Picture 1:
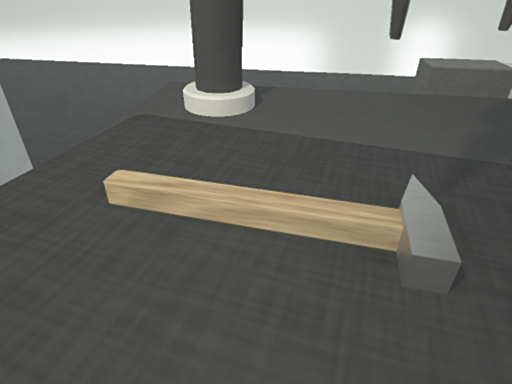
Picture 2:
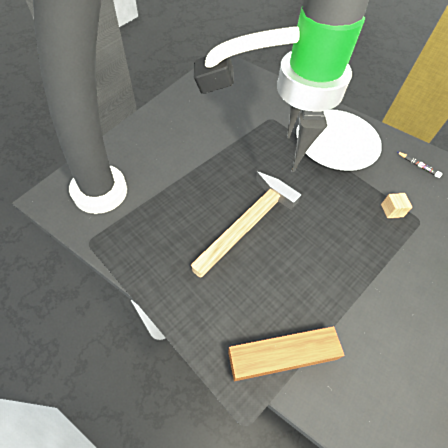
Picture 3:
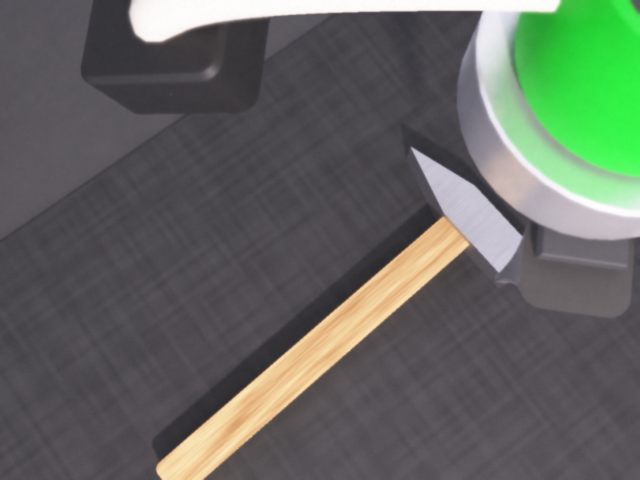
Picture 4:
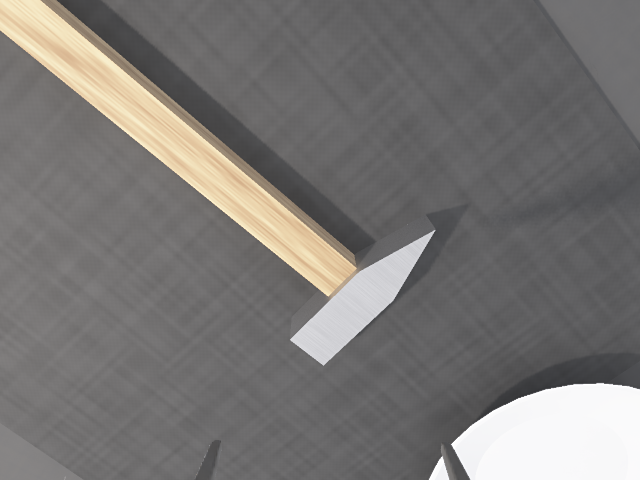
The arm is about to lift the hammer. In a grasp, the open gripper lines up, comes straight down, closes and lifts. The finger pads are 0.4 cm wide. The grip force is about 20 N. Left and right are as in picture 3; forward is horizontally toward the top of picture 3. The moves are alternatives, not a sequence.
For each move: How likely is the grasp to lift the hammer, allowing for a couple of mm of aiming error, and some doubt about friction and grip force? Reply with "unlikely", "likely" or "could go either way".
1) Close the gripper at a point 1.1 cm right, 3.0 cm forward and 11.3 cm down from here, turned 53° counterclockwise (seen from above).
unlikely
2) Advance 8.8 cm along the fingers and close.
unlikely
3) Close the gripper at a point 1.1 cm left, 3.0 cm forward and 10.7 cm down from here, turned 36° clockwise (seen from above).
likely
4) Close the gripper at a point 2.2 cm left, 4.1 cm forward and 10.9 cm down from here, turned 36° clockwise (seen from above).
could go either way
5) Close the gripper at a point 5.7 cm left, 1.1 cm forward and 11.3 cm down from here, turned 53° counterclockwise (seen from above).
unlikely
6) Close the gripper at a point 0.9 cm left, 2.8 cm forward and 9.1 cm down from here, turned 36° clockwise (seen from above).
unlikely
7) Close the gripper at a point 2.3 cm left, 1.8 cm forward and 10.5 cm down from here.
unlikely
